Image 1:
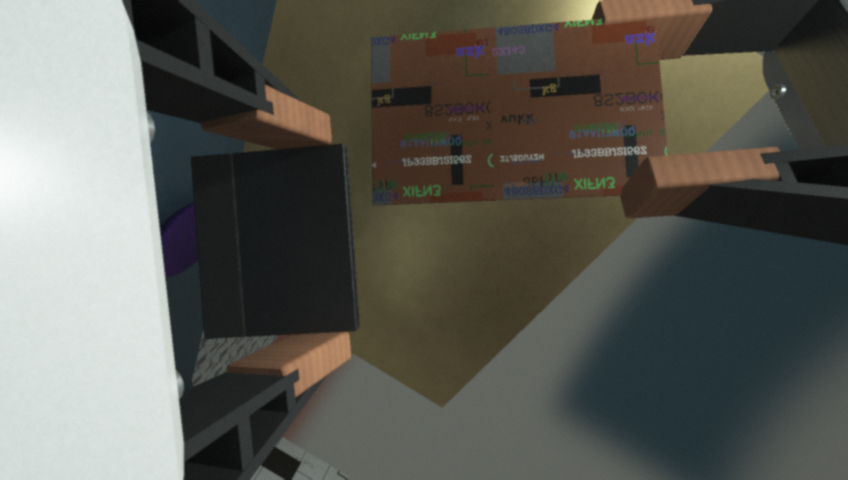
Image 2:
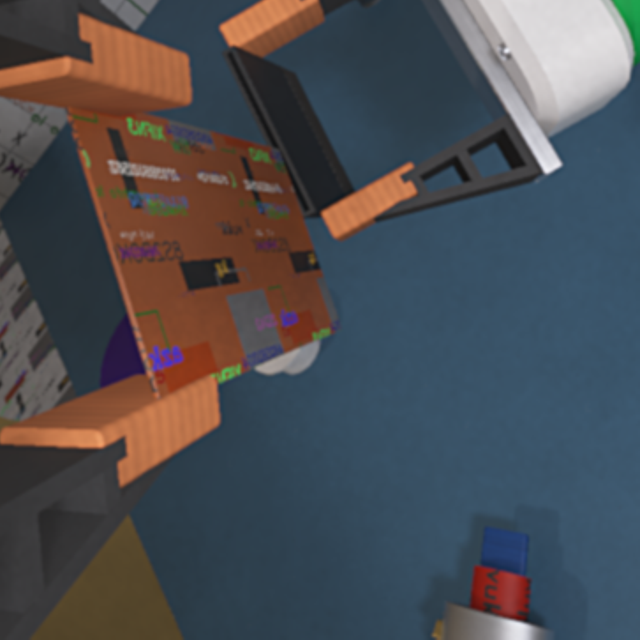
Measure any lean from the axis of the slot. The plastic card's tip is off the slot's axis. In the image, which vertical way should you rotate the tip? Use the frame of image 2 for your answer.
Up
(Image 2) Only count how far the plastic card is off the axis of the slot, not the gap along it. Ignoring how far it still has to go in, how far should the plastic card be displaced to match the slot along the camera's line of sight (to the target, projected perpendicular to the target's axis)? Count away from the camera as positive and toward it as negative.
+19 mm
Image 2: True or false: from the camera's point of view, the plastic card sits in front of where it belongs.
True
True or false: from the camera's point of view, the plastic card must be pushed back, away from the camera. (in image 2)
True
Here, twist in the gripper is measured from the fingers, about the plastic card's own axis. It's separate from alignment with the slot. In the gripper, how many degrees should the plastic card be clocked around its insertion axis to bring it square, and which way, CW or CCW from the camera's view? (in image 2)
16.3° CW
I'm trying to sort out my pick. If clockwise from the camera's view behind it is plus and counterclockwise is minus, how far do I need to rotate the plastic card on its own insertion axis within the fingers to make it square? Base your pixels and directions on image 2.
16.3°
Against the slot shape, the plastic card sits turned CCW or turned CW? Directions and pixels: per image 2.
CW
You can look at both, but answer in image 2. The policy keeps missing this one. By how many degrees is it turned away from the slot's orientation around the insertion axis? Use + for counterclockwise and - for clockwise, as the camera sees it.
-6.6°
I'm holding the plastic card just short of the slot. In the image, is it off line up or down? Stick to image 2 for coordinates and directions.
down
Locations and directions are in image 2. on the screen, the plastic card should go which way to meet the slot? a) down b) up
b
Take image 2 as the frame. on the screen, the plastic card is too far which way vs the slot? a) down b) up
a
